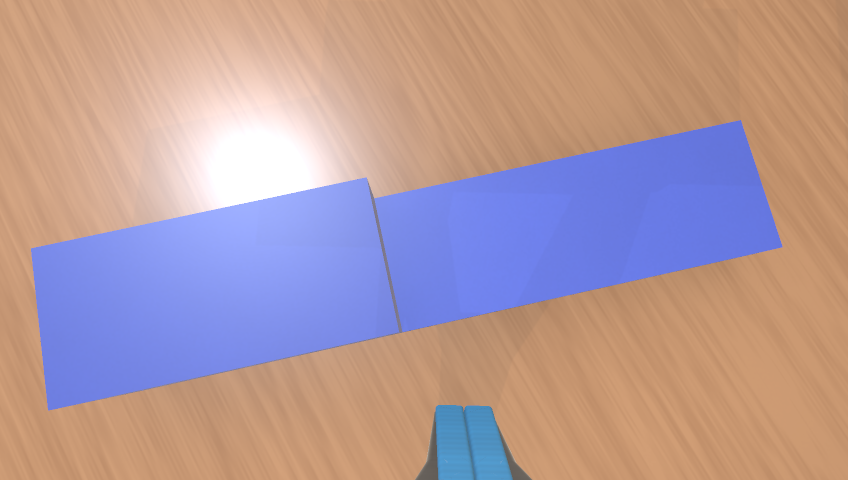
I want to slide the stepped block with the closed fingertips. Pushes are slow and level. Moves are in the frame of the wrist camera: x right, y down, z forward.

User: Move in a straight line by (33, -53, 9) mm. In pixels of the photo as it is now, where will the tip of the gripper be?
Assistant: (593, 220)

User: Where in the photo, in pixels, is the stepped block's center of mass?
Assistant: (377, 268)

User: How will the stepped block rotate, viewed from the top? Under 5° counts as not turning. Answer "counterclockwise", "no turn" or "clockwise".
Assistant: counterclockwise
